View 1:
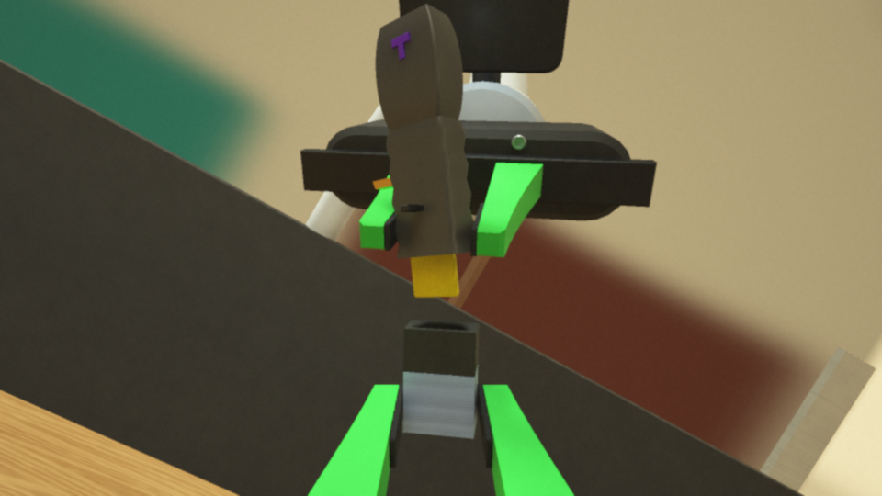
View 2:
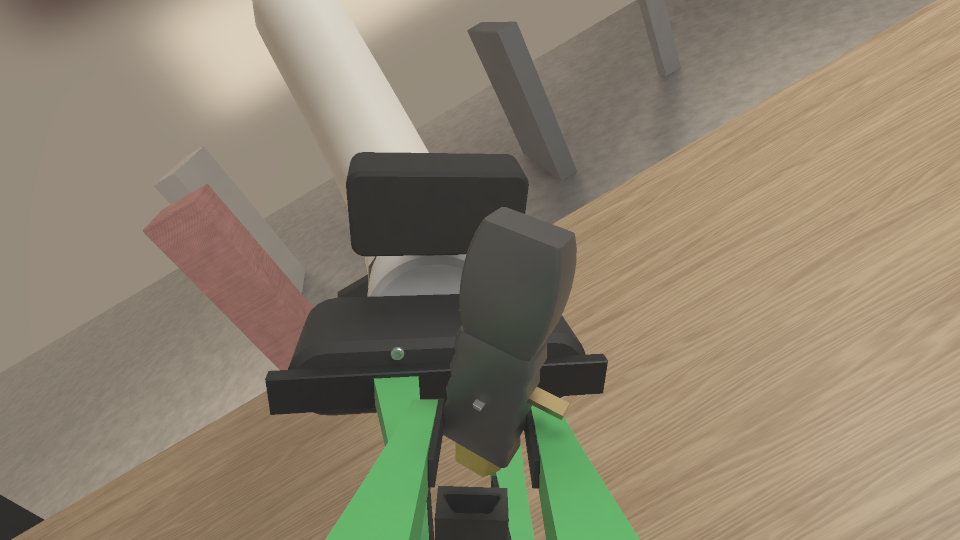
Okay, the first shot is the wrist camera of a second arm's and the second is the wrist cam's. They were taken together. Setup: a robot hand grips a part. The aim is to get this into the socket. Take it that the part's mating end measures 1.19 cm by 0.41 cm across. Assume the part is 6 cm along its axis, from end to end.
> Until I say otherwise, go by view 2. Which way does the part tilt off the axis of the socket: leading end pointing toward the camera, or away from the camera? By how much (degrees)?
Away, 3.8°

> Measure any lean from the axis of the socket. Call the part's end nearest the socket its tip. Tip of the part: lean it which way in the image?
Right

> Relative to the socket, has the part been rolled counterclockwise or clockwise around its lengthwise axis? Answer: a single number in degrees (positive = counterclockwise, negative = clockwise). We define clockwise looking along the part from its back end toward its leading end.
-28.0

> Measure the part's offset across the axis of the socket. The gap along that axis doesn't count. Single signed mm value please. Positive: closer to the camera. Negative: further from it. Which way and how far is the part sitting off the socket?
-4.2

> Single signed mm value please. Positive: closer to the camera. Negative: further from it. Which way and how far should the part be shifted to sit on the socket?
4.2
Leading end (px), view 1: (440, 295)
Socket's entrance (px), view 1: (442, 325)
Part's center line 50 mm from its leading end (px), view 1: (417, 66)
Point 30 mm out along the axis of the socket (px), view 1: (444, 193)
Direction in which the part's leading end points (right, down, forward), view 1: [0.10, 1.00, 0.00]
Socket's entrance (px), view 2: (472, 502)
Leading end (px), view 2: (473, 462)
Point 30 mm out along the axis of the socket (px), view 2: (476, 399)
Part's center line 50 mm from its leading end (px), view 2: (517, 276)
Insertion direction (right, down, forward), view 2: [-0.04, 0.89, 0.46]
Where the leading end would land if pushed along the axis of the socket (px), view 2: (472, 486)
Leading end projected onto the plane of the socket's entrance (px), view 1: (439, 330)

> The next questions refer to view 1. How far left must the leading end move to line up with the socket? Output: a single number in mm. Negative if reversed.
-0.6
